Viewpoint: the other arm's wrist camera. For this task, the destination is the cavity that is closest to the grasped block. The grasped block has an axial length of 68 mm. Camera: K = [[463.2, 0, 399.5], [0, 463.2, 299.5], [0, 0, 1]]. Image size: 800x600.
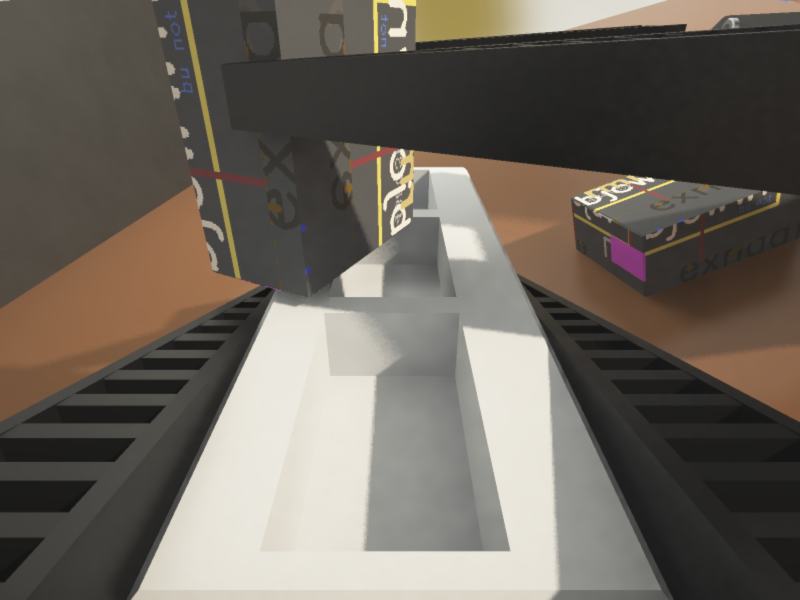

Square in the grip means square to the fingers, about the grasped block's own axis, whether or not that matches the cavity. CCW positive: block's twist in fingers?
-27°

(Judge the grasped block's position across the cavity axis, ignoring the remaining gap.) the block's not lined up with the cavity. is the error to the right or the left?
to the left

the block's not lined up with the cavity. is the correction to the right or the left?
to the right

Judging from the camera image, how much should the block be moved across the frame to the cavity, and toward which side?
18.3 mm toward the right

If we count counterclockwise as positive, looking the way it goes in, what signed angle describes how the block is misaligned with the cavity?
-27°

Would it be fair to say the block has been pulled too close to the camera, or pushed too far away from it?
pulled
